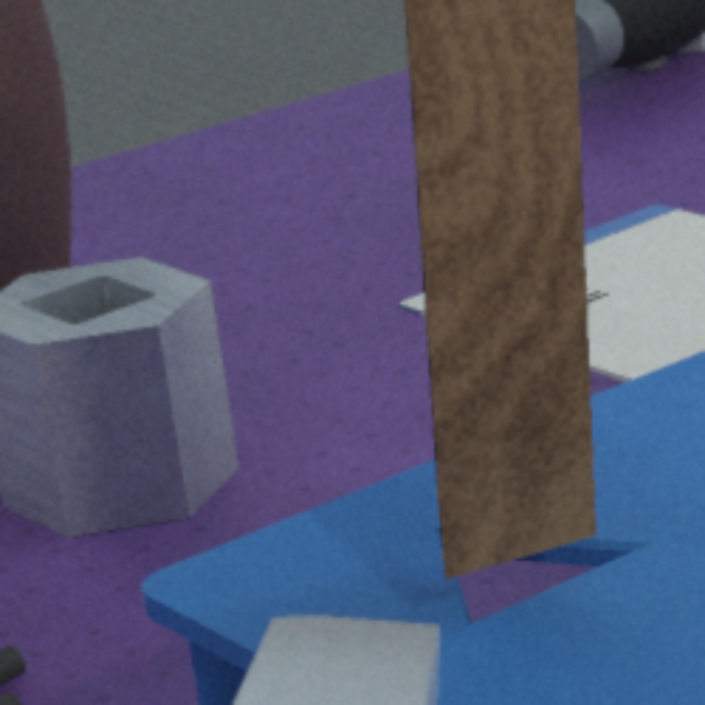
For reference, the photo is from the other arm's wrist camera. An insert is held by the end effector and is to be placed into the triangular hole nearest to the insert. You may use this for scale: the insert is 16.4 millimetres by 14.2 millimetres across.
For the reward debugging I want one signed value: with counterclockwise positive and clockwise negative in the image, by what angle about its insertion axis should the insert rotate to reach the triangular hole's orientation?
6°
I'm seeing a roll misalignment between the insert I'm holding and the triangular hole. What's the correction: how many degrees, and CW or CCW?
6° CCW
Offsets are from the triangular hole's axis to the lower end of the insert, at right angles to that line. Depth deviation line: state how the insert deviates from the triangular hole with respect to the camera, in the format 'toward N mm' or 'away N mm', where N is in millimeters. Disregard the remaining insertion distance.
toward 6 mm
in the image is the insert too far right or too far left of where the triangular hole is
too far left
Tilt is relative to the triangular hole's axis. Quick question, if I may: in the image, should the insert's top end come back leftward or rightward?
It should come back 3° leftward.
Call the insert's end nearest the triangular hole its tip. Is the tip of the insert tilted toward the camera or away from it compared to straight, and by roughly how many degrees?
Toward the camera, 3°
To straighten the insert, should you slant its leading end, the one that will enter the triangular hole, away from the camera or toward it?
away
